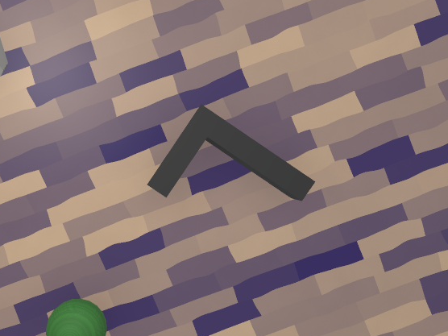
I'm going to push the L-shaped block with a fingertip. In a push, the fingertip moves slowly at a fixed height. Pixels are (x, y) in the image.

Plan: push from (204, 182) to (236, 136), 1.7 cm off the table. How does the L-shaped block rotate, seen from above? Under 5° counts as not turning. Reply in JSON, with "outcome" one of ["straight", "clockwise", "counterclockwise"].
{"outcome": "straight"}
